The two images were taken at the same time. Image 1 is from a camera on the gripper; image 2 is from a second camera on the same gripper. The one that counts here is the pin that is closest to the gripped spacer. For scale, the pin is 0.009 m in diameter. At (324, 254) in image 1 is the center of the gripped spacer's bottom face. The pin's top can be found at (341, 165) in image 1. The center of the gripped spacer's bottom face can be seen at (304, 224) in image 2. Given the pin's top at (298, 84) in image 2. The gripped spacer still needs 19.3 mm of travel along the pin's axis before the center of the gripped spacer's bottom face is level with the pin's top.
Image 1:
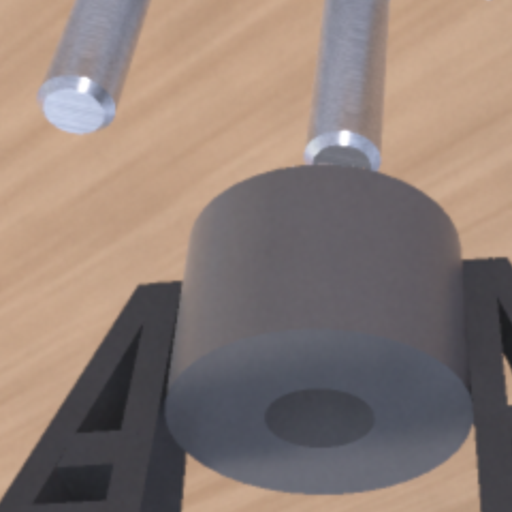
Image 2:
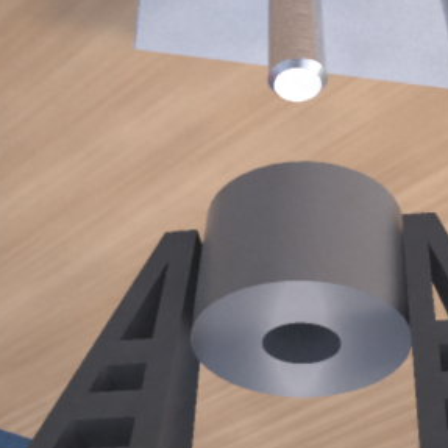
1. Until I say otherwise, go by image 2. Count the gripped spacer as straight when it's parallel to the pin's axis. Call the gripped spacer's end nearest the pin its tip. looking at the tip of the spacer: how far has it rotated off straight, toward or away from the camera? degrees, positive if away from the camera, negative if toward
+2.3°
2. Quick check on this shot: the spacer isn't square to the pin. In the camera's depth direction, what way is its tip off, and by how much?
Away from the camera, 2.3°
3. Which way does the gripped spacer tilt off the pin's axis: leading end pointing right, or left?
Right
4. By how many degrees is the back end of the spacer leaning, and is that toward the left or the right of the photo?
3.0°, toward the left.
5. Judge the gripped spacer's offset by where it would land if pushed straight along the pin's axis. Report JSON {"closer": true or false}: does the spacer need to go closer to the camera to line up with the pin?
{"closer": true}
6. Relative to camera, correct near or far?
Near
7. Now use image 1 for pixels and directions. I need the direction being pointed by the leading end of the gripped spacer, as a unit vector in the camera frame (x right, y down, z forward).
[0.00, -0.64, 0.77]
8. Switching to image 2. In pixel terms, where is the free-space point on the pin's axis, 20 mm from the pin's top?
(301, 195)
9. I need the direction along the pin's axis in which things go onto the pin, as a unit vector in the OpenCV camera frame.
[-0.05, -0.67, 0.74]
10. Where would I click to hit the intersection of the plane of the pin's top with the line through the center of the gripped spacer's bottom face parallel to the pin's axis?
(301, 118)
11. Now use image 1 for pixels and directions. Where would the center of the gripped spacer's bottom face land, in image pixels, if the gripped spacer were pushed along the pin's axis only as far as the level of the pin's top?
(338, 118)
